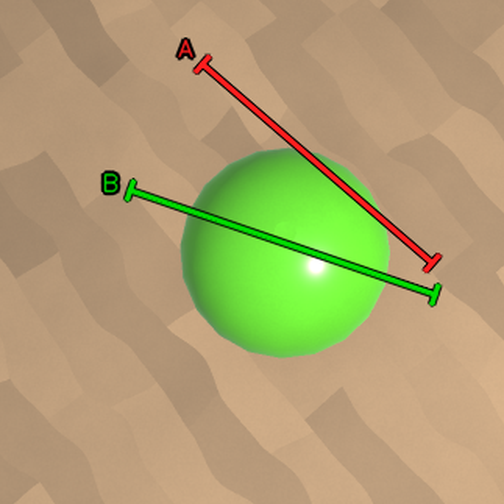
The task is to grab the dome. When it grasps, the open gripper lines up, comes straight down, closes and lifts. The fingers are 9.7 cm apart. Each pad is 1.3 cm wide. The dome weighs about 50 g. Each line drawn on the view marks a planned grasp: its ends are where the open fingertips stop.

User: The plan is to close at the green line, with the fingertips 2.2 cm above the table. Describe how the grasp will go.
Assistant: It slips out of the fingers as they lift.
